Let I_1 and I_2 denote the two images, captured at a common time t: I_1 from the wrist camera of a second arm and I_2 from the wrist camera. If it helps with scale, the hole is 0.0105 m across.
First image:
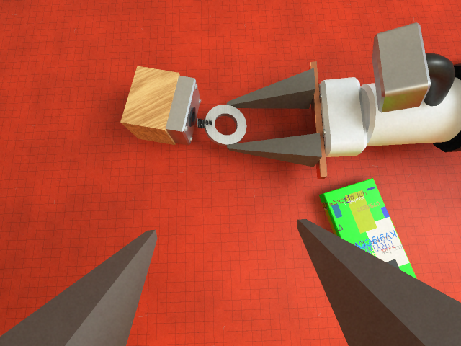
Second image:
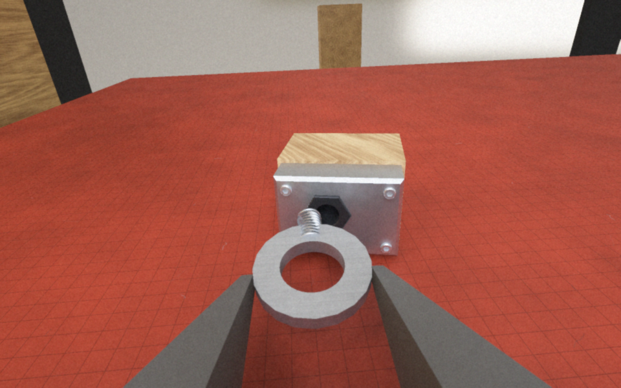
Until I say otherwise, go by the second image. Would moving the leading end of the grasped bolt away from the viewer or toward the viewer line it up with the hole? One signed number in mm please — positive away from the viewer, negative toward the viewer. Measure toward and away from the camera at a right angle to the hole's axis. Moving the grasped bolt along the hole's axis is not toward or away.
0.6
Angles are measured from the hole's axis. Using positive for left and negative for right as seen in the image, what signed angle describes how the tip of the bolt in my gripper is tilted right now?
14°
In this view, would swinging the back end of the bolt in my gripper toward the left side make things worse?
No
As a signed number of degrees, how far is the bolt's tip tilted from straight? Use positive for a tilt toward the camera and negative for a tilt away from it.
+9°
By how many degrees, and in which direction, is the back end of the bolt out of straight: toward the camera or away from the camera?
9°, away from the camera
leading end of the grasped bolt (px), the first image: [197, 123]
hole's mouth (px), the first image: [193, 117]
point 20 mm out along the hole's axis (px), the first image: [213, 120]
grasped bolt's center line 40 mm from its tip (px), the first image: [237, 126]
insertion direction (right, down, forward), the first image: [-0.98, -0.17, 0.04]
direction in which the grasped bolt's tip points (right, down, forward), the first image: [-0.98, -0.03, -0.20]
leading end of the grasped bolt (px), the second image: [309, 216]
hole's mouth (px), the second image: [327, 215]
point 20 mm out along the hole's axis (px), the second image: [321, 242]
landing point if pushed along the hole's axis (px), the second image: [311, 210]
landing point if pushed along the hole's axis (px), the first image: [191, 122]
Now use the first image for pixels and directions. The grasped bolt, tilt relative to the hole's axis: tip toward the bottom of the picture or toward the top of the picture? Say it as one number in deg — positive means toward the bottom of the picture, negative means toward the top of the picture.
5
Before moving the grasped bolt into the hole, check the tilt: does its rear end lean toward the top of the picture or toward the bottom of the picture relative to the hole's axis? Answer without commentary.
up
